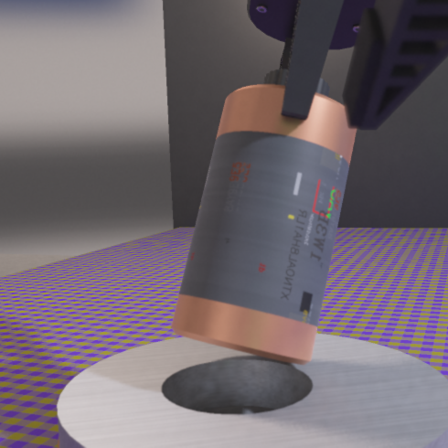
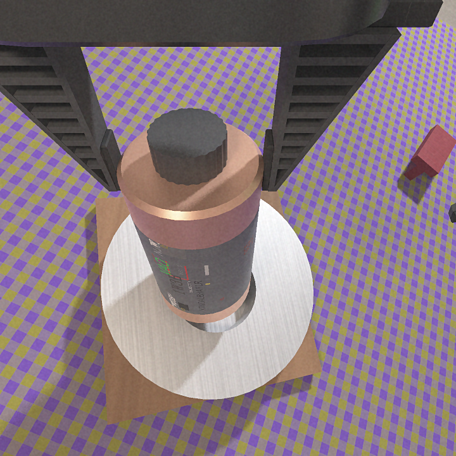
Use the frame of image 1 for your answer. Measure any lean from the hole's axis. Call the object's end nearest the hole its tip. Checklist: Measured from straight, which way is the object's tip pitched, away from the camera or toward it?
The tip is pitched 16° toward the camera.
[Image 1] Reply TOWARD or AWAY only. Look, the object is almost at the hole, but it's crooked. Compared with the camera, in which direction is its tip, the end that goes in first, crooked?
TOWARD
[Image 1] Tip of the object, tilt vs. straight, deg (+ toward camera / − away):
16°
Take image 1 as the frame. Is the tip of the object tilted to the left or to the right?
The tip is tilted to the left.
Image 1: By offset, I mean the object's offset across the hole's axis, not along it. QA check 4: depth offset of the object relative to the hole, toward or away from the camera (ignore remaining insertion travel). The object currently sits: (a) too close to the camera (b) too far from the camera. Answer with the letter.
b
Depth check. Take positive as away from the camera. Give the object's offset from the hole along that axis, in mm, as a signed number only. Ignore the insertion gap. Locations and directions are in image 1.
+8.7
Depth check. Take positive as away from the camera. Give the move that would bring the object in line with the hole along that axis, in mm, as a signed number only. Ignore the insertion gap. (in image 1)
-8.7
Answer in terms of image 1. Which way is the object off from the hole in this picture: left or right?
right
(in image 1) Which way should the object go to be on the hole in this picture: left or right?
left
